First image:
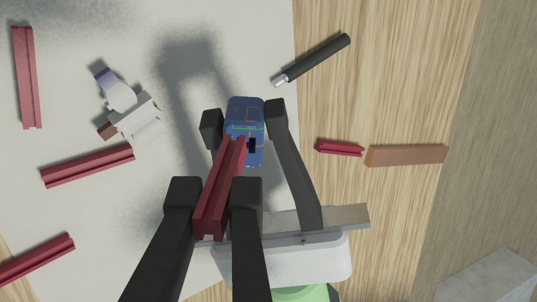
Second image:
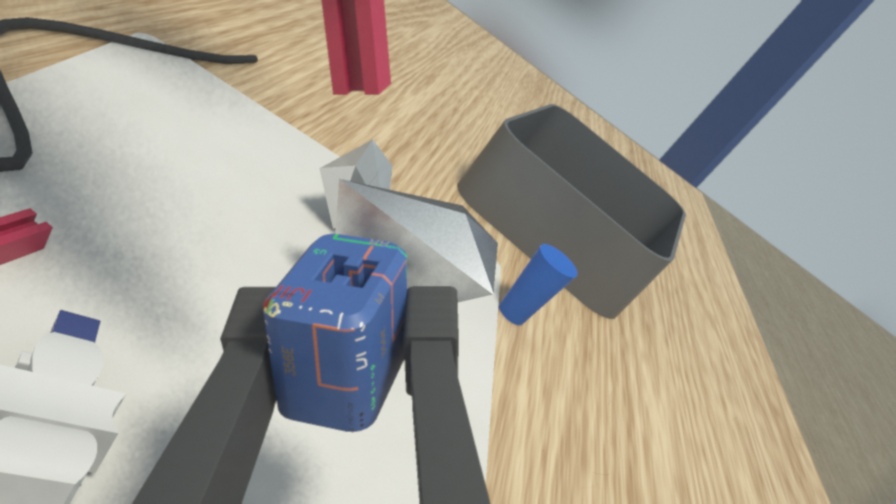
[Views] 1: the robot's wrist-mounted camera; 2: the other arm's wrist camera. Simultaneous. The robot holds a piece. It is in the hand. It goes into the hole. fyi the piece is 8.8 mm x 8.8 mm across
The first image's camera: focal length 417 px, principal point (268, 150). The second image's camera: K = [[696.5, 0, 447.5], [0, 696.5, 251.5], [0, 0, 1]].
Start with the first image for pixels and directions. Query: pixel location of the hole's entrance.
(245, 145)

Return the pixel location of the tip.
(235, 143)

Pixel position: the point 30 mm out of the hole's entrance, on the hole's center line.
(241, 185)

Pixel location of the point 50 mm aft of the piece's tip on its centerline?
(208, 225)

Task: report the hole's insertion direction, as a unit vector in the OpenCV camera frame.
[0.01, -0.59, 0.81]

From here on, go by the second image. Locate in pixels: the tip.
(362, 89)

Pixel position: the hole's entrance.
(346, 269)

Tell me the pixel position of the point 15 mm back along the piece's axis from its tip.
(354, 5)

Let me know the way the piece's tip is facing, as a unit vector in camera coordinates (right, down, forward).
[0.05, 0.90, 0.44]

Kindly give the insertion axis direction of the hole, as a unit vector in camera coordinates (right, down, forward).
[-0.03, 0.85, 0.52]

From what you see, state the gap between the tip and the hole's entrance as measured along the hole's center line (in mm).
27.3 mm

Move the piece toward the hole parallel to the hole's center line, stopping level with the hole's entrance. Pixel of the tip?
(367, 216)

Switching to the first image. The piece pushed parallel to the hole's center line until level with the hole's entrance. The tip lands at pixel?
(240, 110)

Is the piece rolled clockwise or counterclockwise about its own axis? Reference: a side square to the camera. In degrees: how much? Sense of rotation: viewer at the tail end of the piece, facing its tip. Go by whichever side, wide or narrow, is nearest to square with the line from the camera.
counterclockwise, 18°

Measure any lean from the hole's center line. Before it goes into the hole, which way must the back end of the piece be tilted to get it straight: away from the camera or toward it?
The back end must be tilted 4° away from the camera.

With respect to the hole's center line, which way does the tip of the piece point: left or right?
right

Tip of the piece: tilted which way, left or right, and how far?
6° to the right

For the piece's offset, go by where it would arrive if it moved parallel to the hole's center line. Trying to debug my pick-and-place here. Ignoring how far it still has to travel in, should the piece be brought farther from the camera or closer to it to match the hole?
Farther

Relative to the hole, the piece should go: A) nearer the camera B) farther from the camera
B

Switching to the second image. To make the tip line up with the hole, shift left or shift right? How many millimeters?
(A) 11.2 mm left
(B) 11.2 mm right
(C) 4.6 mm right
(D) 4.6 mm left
D

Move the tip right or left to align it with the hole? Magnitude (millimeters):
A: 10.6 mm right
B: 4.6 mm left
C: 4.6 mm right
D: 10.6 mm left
B
